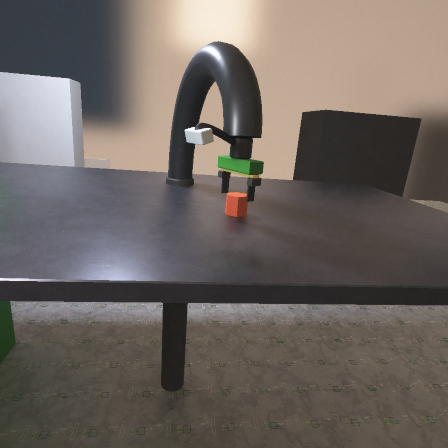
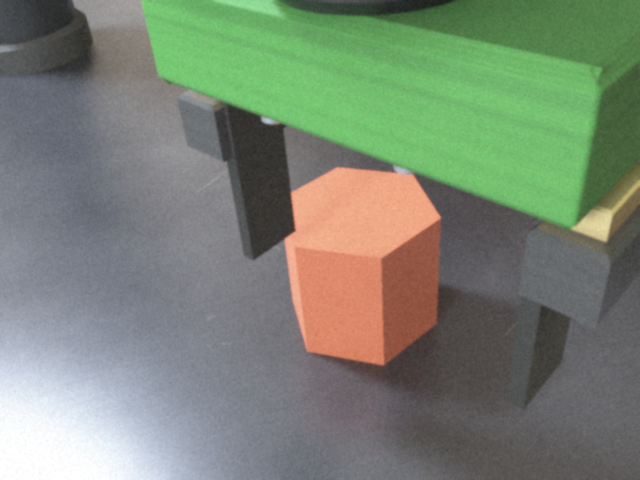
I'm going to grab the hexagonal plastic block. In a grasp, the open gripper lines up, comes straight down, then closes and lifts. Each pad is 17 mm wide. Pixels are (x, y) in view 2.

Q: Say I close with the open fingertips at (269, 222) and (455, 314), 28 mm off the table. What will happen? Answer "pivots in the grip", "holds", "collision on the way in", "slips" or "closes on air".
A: holds
